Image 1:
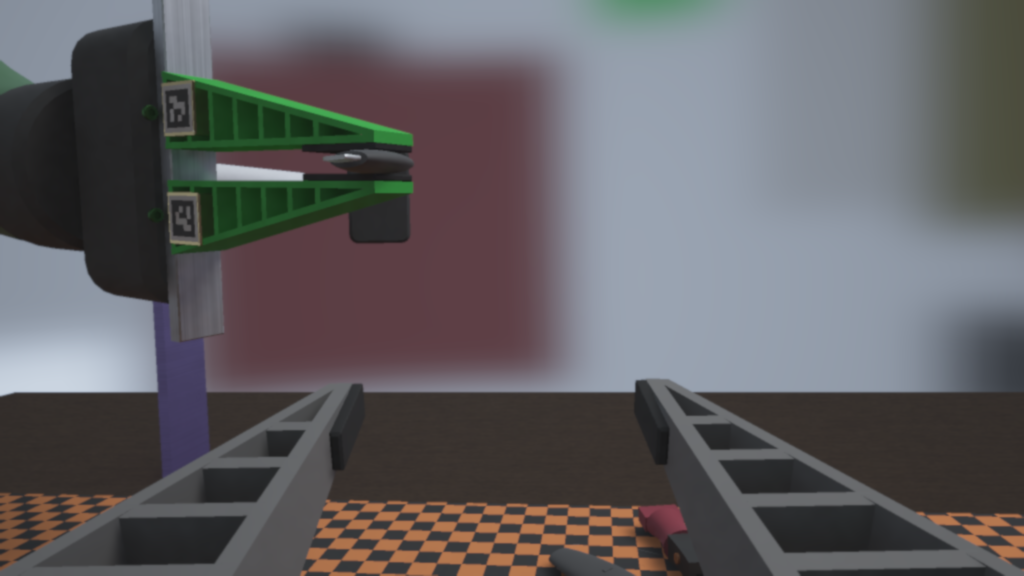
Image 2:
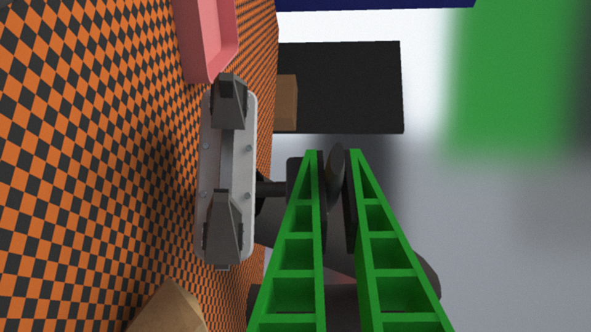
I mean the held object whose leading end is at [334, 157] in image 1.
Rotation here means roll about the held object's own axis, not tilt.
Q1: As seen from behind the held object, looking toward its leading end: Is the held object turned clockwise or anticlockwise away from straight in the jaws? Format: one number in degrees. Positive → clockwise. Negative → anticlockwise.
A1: 6
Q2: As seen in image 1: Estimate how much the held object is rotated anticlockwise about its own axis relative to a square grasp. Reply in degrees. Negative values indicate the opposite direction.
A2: 6
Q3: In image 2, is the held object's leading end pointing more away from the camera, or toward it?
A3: Away
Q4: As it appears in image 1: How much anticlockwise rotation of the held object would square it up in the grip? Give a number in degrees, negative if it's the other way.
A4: -6
